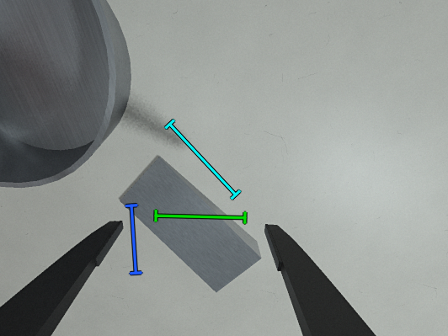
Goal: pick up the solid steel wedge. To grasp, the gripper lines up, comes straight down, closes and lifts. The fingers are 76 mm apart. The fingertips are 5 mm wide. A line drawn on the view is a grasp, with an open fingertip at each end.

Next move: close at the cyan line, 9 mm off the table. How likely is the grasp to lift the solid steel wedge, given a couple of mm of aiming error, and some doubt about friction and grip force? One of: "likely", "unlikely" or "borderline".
unlikely
